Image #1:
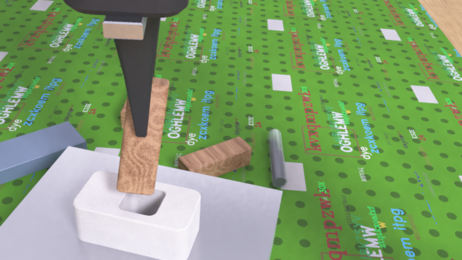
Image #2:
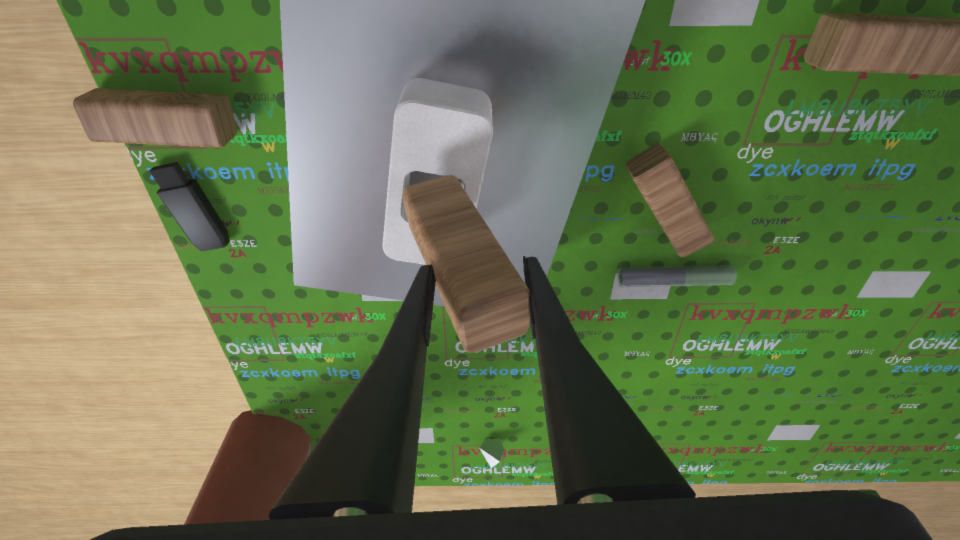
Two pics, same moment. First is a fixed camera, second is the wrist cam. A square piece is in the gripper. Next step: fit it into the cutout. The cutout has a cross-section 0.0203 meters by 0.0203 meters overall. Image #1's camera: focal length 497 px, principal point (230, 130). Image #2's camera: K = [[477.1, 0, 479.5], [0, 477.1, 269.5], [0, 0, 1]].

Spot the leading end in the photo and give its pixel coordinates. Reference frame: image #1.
(136, 187)
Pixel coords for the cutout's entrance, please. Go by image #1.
(142, 198)
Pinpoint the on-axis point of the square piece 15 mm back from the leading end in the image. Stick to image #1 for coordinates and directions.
(139, 160)
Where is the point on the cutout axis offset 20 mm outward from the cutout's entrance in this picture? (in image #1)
(141, 169)
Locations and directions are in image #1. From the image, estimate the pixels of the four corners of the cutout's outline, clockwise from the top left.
(131, 182), (166, 190), (153, 216), (116, 207)
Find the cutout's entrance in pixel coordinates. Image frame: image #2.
(432, 200)
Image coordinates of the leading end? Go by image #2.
(432, 203)
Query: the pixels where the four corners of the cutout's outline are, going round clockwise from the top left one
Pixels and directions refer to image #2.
(406, 170), (465, 180), (455, 229), (401, 220)
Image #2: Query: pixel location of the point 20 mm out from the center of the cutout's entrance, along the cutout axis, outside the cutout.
(428, 231)
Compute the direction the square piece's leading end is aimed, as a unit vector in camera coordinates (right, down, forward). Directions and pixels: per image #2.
[-0.36, -0.63, 0.69]
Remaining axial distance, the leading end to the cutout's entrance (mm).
7.3 mm
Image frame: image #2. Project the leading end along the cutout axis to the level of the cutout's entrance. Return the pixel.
(434, 192)
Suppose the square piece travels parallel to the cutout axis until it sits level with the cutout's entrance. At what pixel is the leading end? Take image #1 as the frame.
(136, 197)
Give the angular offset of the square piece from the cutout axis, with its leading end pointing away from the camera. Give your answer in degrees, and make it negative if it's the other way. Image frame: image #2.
-1
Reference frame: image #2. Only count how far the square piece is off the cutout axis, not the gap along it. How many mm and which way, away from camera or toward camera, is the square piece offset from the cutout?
3.3 mm toward the camera.
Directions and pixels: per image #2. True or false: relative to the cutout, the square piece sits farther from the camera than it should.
False
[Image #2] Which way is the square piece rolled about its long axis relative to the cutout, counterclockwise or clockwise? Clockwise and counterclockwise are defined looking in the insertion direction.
Counterclockwise
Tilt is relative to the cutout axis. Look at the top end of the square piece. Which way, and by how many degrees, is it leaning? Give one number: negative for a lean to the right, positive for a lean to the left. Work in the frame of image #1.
-9°
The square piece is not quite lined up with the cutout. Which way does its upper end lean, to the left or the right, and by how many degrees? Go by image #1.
To the right, 9°
